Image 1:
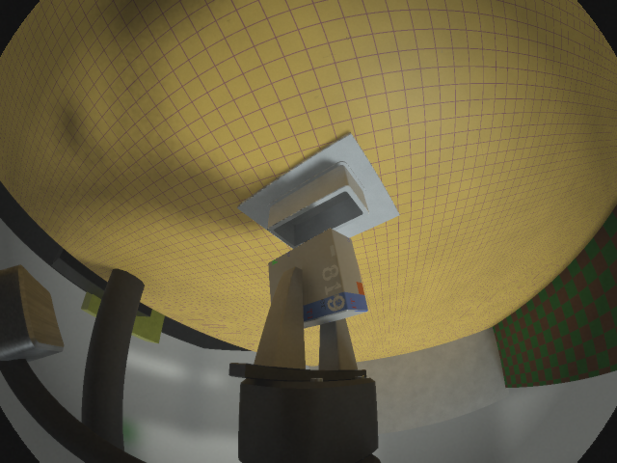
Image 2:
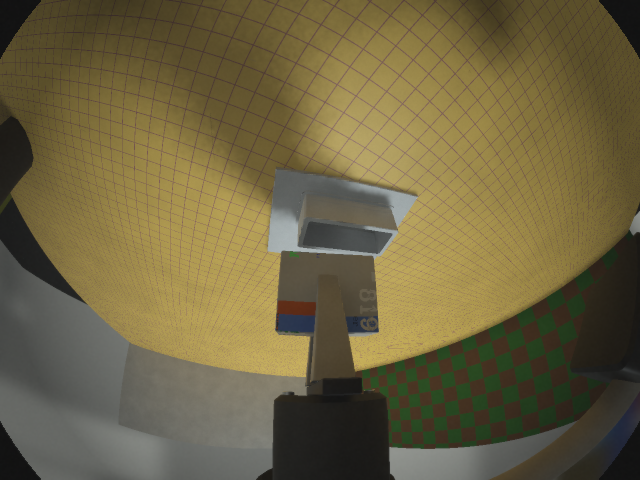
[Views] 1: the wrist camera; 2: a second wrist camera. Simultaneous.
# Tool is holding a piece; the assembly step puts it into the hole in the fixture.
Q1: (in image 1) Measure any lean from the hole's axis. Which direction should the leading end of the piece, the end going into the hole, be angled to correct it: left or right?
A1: right
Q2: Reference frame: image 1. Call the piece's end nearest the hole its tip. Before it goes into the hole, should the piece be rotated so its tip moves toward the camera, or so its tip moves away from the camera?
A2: It should be rotated so its tip moves away from the camera.
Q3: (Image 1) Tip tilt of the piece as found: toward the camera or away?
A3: As found, the tip is tilted 9° toward the camera.
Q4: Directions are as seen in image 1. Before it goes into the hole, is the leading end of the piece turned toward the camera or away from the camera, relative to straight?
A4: toward
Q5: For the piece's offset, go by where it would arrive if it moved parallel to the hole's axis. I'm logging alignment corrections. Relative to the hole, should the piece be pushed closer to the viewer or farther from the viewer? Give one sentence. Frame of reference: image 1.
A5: It should be pushed closer to the viewer.
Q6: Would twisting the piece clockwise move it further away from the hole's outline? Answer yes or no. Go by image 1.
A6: No
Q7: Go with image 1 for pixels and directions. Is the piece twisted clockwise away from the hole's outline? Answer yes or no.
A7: No
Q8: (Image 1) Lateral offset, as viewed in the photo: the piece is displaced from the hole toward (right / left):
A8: Left
